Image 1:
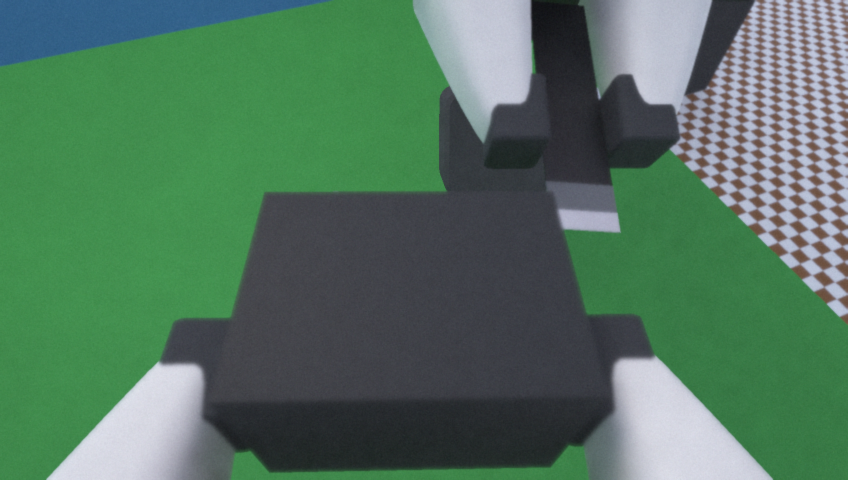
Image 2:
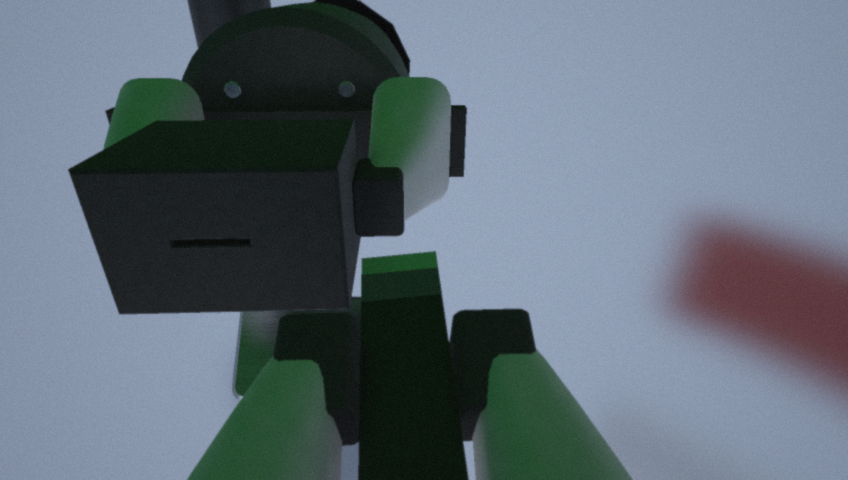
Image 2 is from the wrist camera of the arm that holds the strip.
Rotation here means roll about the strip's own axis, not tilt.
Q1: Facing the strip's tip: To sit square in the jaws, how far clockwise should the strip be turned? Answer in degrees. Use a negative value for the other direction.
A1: -4
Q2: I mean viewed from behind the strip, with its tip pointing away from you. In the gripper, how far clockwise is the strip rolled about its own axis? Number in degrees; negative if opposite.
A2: -4
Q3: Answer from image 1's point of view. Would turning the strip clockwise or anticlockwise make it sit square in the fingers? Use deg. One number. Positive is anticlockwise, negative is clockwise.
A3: 4
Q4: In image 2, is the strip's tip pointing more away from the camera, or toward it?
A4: Away
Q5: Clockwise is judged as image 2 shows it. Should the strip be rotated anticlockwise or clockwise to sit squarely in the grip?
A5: Clockwise
